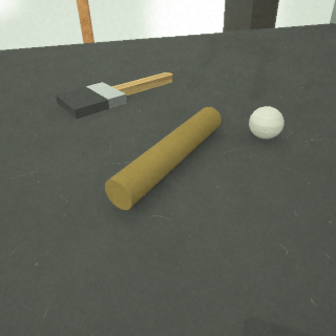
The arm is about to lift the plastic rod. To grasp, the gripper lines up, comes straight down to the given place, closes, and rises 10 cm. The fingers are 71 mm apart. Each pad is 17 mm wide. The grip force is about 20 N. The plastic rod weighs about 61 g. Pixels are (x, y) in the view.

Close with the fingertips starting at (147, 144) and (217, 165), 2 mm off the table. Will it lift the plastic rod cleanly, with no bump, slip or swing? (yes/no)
yes
